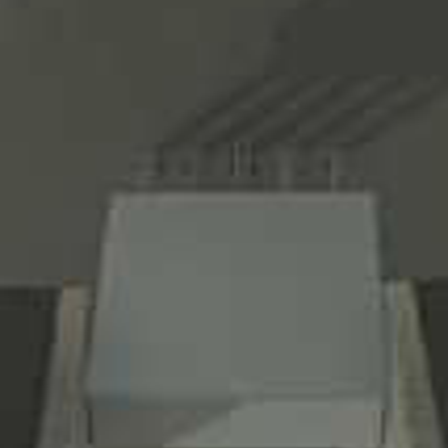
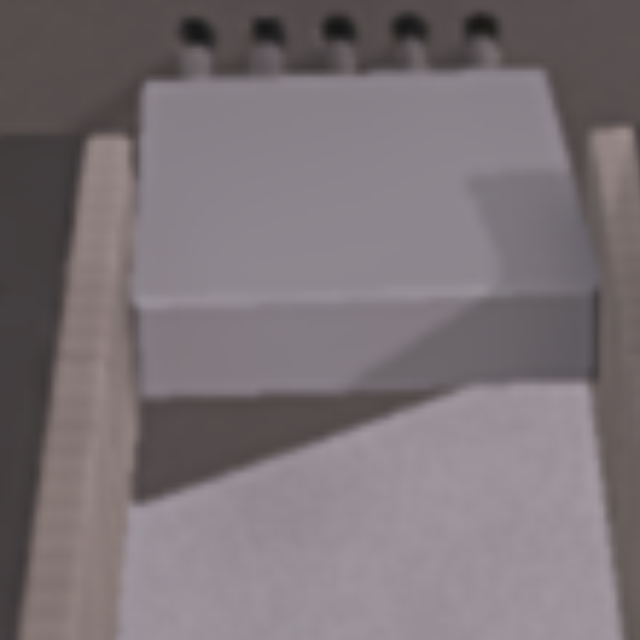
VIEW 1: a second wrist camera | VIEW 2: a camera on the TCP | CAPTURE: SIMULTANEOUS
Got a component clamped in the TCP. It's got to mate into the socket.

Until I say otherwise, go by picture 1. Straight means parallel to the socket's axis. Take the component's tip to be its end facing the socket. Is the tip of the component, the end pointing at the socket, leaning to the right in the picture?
Yes

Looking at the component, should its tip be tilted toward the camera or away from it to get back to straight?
away

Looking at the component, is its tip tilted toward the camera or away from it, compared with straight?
toward

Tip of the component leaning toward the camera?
Yes

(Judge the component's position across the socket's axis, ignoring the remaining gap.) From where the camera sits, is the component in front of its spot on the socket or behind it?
in front
